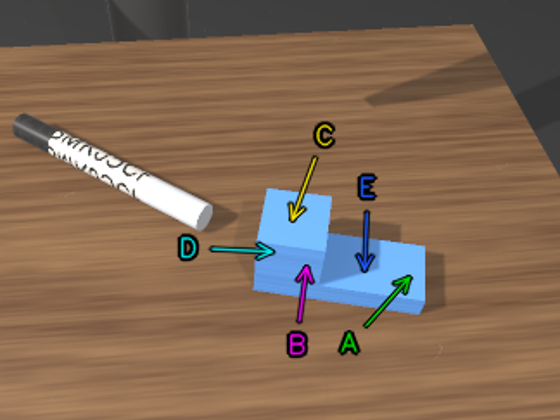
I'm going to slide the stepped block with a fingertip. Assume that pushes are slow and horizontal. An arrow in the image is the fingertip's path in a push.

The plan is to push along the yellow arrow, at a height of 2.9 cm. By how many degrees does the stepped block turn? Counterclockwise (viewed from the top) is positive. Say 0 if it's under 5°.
21
